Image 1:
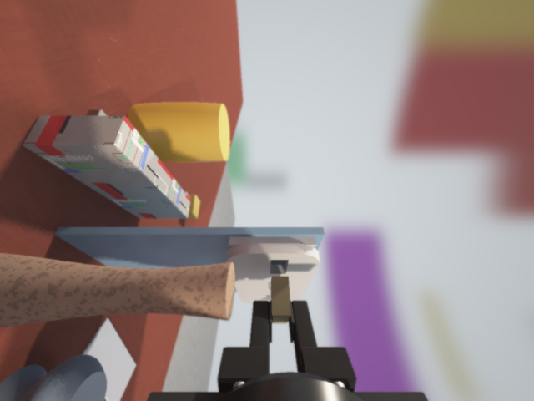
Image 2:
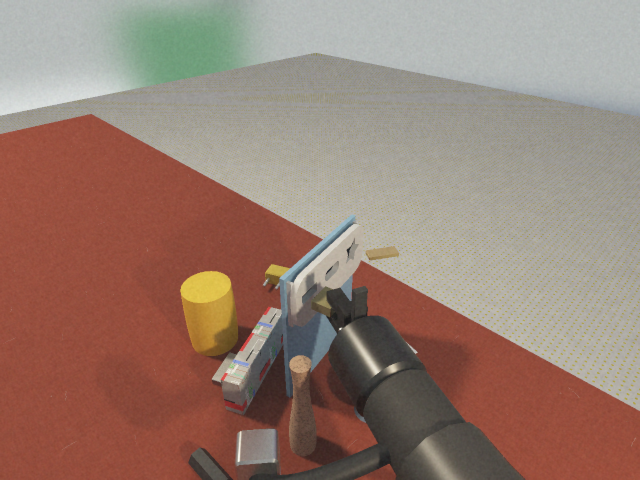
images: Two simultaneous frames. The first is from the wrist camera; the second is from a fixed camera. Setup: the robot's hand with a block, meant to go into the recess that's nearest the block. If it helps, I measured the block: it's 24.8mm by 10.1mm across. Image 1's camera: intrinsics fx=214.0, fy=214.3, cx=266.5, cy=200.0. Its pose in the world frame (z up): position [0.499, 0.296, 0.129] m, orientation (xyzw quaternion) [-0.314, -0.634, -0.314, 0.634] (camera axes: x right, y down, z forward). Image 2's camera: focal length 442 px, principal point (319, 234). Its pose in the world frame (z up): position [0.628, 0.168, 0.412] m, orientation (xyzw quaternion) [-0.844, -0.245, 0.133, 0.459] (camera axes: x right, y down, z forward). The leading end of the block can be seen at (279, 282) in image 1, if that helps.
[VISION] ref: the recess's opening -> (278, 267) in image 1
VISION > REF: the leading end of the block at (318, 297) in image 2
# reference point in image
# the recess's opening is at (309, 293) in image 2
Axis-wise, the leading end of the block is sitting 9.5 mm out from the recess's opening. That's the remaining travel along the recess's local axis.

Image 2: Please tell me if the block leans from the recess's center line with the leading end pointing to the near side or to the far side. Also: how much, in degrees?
0°

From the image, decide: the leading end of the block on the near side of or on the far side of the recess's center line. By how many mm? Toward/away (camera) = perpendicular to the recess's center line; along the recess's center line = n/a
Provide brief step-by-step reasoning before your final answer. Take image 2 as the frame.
Image 2: leading end at (318, 297), recess at (309, 293)
Image 1: leading end at (279, 282), recess at (278, 267)
Let g be the gap along the axis, d the offset away from image 2's camera, and s the offset downward in image 2
s ≈ 0.3 mm
In image 2 it looks 8.6 mm out along the axis: 0.91 g + 0.42 d = 8.6
In image 1 it looks -0.1 mm across the axis (right is positive): -0.76 d - 0.65 s = -0.1
Solving: g = 9.5 mm, d = -0.1 mm
Answer: near side, 0.1 mm
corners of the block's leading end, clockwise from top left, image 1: (272, 276), (287, 276), (284, 287), (271, 287)
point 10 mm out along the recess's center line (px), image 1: (279, 283)
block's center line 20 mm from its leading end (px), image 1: (280, 317)
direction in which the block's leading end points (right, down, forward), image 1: [0.00, -0.79, 0.61]
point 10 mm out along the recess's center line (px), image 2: (318, 297)
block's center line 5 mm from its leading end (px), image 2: (322, 299)
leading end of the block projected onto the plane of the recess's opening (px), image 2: (309, 293)
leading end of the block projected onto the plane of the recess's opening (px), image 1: (278, 267)
